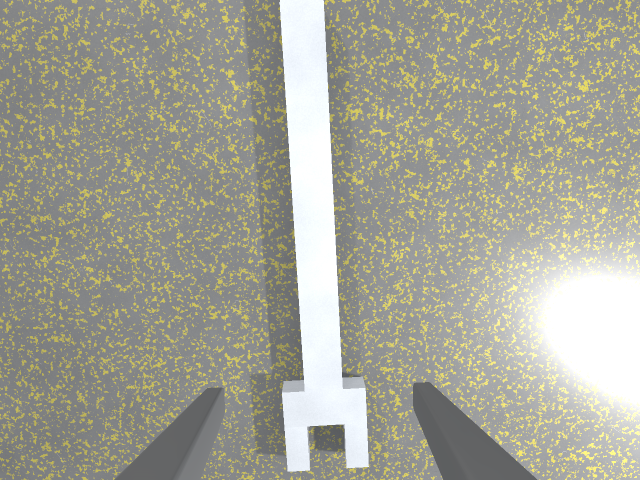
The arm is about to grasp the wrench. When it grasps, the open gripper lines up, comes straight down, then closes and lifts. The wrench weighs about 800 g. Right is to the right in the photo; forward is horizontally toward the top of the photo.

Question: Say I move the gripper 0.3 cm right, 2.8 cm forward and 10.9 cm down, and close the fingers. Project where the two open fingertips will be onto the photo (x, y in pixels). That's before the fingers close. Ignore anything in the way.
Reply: (271, 255) and (373, 253)

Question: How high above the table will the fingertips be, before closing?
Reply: 0.5 cm

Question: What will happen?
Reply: It's held firmly, and lifts cleanly.
